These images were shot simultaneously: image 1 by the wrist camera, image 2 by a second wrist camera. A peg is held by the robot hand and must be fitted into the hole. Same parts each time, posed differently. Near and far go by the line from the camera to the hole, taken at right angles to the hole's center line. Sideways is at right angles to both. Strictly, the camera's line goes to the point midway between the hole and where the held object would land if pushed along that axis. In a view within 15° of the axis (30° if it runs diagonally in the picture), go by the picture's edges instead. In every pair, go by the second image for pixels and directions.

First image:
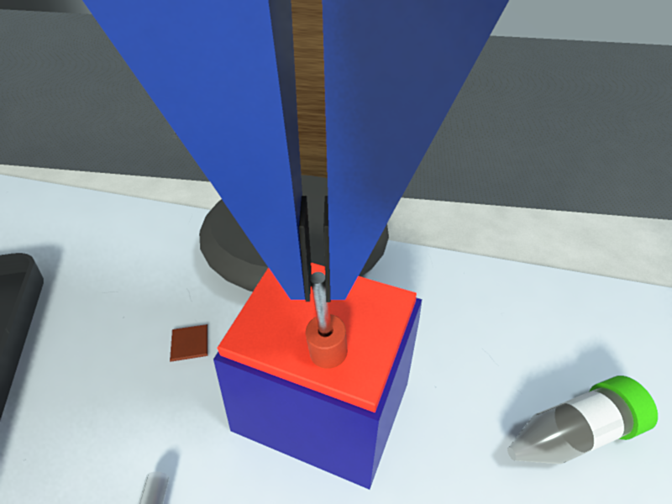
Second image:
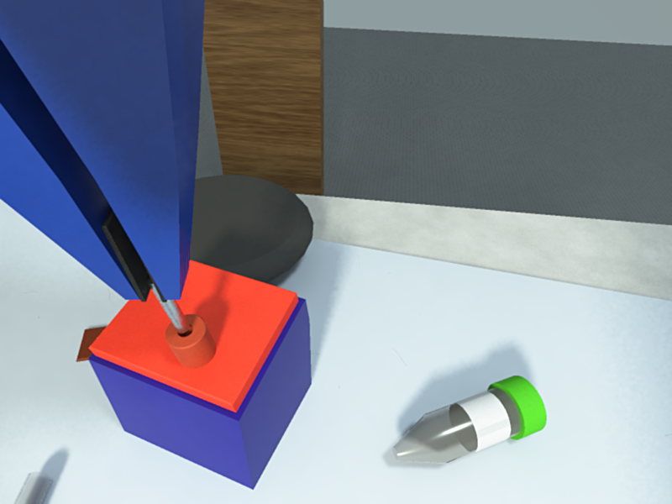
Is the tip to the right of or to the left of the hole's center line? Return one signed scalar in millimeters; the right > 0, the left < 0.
-0.1
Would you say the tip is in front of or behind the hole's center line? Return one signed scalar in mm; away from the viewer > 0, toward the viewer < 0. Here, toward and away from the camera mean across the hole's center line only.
-0.2
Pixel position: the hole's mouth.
x=185, y=330
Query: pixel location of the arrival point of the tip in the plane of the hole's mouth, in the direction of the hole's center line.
x=185, y=331
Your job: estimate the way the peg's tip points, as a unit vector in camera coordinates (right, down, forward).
[0.05, 0.65, 0.76]

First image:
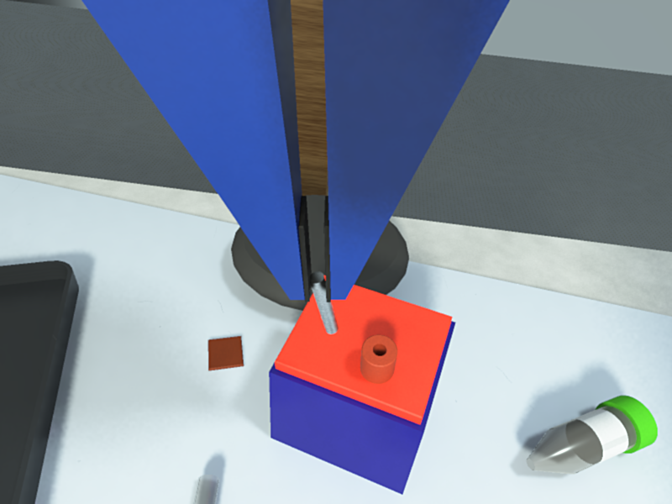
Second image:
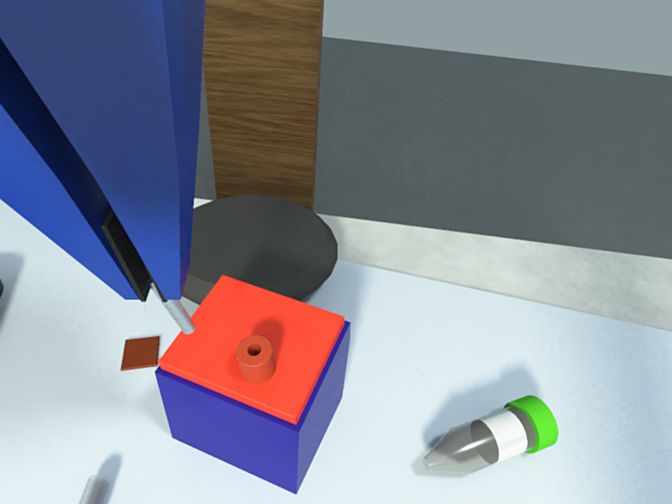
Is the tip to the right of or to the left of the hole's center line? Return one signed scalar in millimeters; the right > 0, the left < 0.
-18.6
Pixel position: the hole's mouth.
x=254, y=349
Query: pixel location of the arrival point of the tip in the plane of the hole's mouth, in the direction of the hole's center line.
x=204, y=362
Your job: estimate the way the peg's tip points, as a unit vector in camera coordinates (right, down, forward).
[0.15, 0.66, 0.73]
